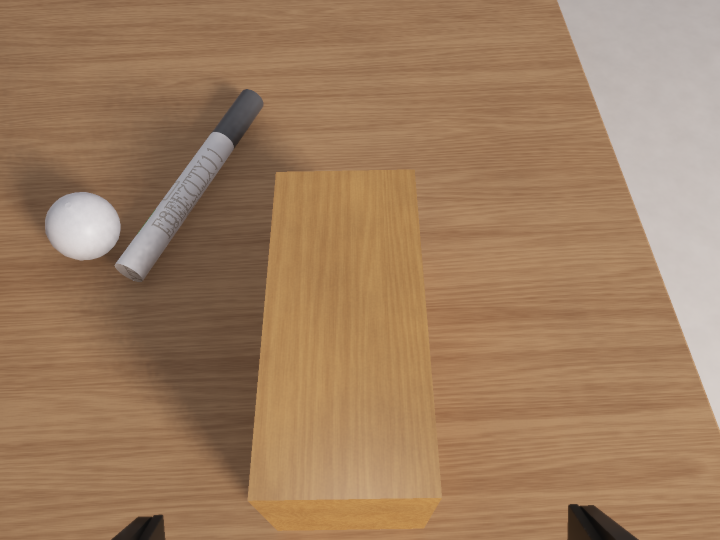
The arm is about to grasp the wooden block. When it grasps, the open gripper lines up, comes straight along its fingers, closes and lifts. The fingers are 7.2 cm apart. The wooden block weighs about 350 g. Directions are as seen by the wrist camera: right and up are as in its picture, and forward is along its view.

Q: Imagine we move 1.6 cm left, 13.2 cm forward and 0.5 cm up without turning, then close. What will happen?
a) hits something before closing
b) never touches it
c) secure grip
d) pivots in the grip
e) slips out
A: a

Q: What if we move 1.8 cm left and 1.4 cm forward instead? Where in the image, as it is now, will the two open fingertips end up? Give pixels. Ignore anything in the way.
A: (100, 500) and (453, 491)

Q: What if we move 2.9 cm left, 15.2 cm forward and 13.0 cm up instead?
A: (216, 84) and (377, 80)

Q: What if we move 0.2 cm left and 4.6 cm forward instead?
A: (218, 450) and (493, 443)

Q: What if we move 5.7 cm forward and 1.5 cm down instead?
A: (235, 491) and (492, 485)

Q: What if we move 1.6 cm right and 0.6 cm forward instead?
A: (260, 517) and (639, 508)

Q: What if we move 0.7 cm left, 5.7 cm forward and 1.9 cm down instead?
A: (210, 505) and (468, 498)
